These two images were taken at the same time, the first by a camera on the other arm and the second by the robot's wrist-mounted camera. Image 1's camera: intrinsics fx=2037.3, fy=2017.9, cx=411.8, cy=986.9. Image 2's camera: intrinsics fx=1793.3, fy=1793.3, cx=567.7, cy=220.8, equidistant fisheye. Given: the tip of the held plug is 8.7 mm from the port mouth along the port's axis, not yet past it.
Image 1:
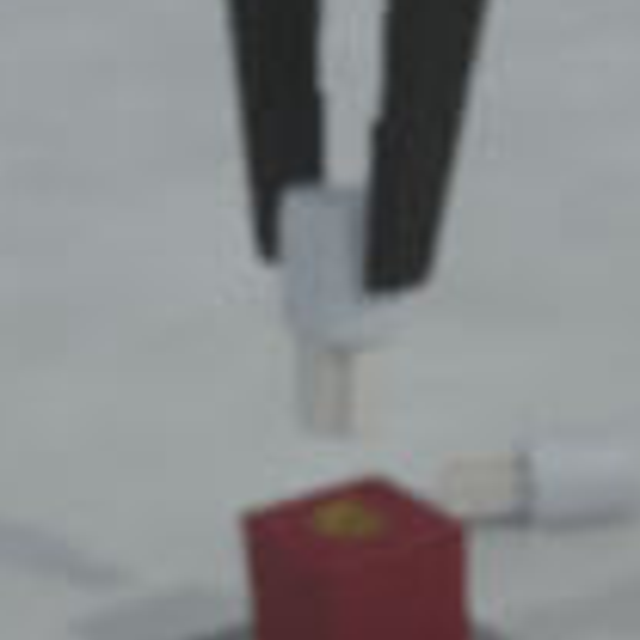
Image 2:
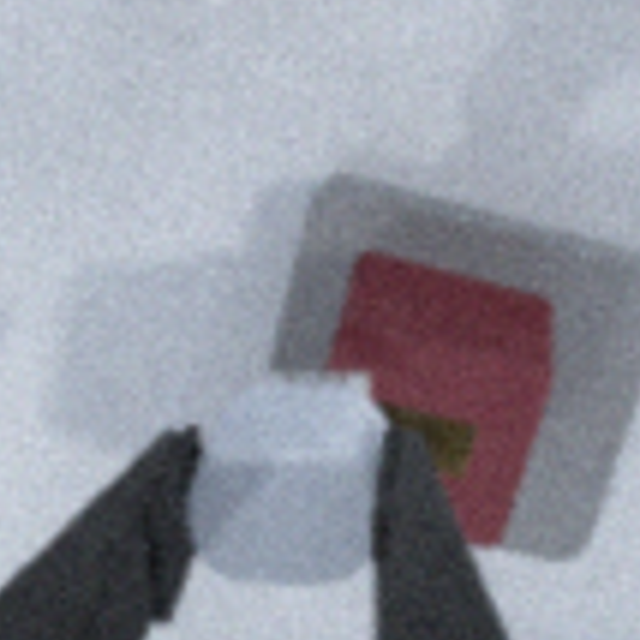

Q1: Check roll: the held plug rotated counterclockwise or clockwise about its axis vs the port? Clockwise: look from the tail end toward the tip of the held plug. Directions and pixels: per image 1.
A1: counterclockwise

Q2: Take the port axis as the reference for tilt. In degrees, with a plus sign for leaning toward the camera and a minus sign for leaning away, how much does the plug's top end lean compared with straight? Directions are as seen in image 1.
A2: -4°

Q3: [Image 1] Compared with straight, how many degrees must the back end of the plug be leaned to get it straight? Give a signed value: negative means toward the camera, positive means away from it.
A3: -4°

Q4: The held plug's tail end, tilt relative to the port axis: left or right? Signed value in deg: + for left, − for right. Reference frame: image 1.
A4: -6

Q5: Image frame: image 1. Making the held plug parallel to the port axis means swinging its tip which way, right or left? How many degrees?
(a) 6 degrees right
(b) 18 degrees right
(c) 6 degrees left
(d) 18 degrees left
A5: a

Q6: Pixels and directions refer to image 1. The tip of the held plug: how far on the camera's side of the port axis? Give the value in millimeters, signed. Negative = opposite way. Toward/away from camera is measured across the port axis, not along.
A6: -14.2

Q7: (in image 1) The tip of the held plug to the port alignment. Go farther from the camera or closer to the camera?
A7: closer
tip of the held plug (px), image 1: x=336, y=428
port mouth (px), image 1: x=351, y=519
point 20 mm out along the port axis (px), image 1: x=341, y=388
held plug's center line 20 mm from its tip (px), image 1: x=341, y=293
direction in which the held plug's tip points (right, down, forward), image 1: [-0.05, 0.84, 0.54]
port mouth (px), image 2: x=420, y=439
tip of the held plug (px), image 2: x=316, y=400
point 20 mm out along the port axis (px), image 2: x=408, y=525
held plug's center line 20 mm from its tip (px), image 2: x=297, y=466
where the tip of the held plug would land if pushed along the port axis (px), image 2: x=325, y=367
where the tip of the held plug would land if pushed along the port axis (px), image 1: x=340, y=481
